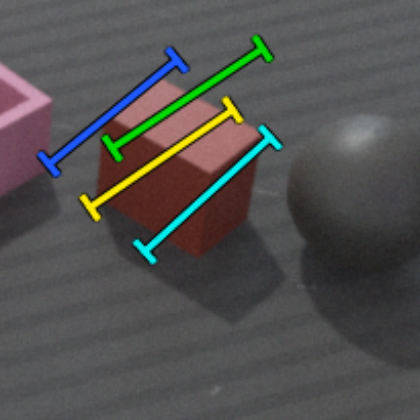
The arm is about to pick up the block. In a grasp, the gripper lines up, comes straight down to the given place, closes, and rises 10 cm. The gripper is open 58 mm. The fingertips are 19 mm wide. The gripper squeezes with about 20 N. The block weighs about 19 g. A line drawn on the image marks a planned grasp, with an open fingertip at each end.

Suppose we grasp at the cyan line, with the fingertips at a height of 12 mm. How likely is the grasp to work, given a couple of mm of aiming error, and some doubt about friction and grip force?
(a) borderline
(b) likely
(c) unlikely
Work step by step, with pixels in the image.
Open fingertips: (144, 251) and (270, 137)
Way in: clear.
The fingers overlap it by 17 mm from their tips.
Width at the pads: 21 mm
Once gripped, the pads press on it head-on.
Weight: about 19 g
Center of mass: (176, 166), 11 mm horizontally from the middle of where it's gripped
The pads can hold that.
Answer: b
